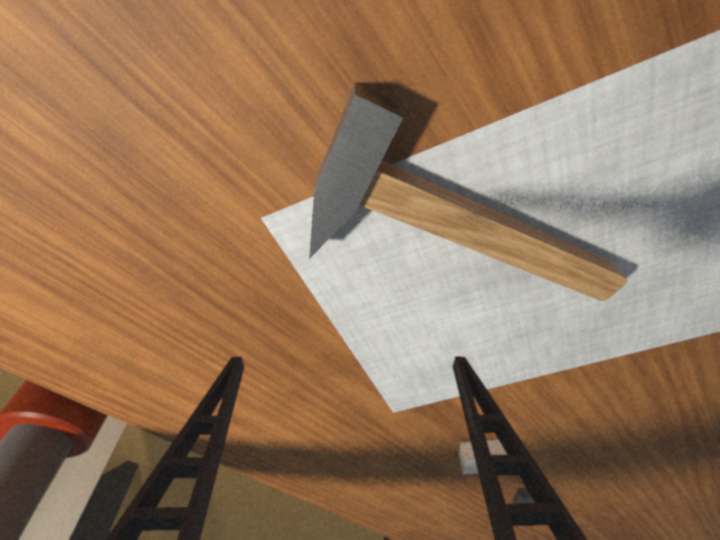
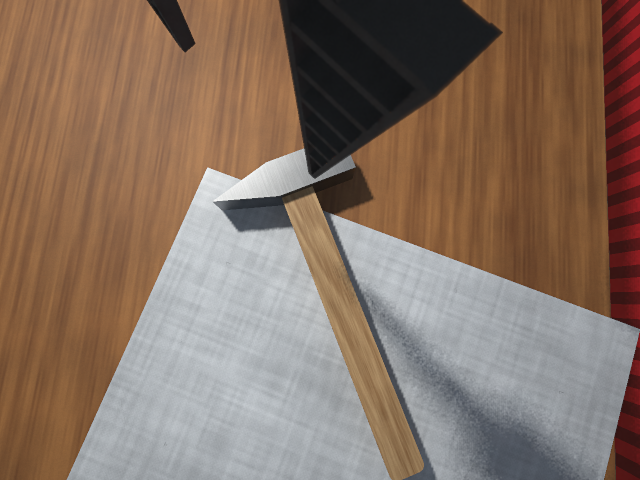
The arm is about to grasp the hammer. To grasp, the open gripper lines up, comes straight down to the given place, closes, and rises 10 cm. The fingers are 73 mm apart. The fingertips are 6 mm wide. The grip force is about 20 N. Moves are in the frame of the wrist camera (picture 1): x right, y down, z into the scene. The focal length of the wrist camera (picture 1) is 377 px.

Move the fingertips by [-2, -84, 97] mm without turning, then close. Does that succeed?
No.

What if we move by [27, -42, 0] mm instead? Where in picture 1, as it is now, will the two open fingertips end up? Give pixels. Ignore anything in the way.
[321, 240] and [530, 242]

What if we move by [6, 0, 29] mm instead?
[279, 344] and [450, 344]

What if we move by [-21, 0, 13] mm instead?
[200, 353] and [391, 353]

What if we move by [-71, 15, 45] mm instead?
[120, 369] and [279, 369]
